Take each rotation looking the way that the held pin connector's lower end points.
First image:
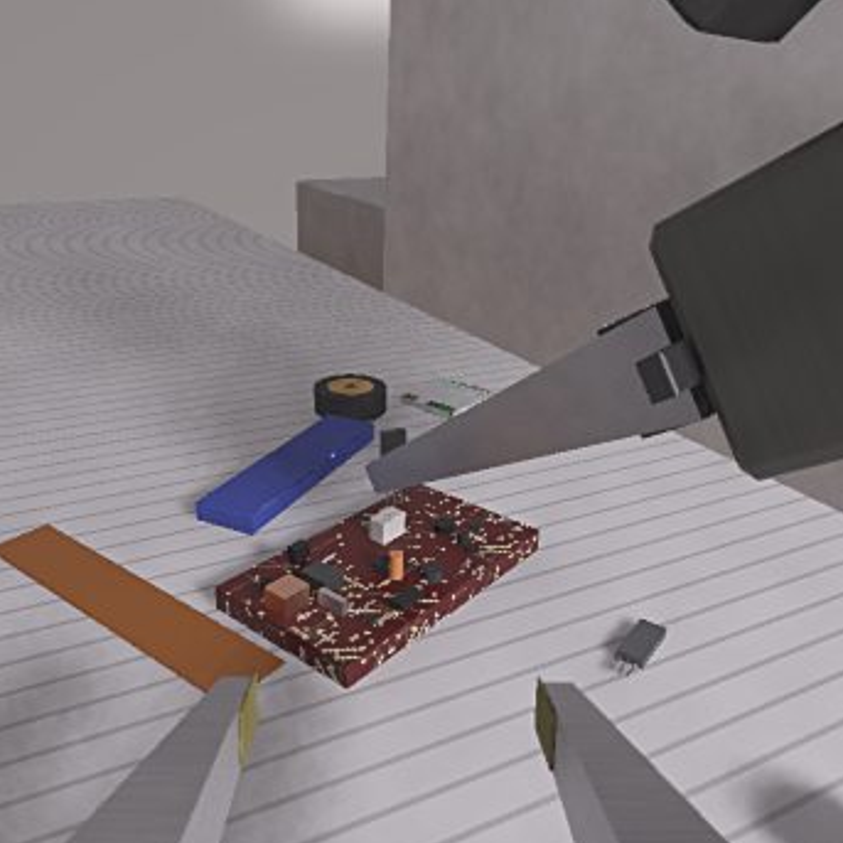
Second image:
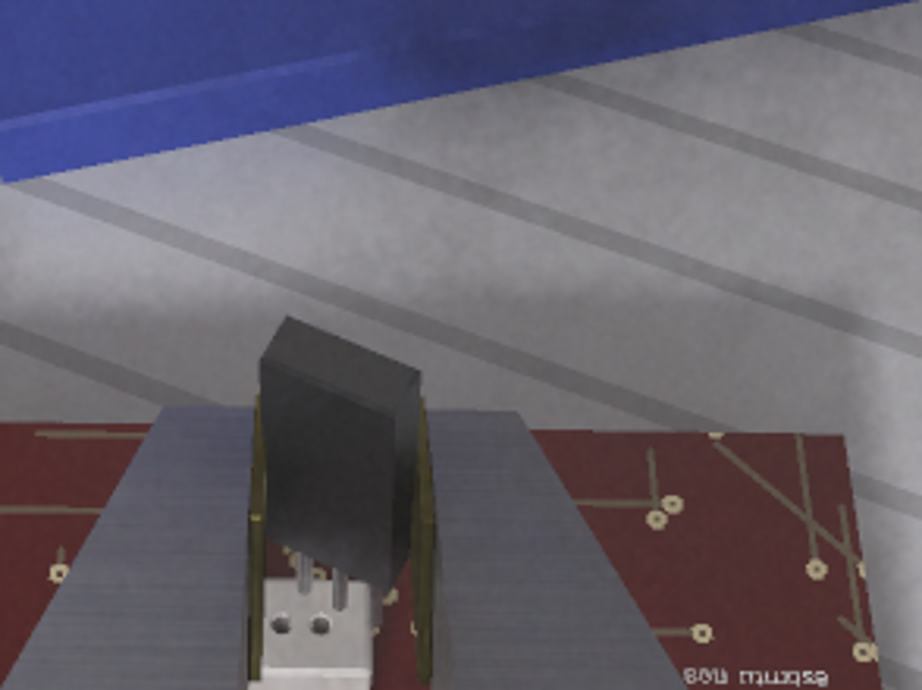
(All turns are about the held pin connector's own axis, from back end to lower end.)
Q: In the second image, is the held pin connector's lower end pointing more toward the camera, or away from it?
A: Away

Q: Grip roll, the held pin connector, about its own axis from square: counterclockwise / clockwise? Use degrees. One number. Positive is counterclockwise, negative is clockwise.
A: -26

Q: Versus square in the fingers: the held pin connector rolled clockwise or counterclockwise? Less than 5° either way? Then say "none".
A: Clockwise
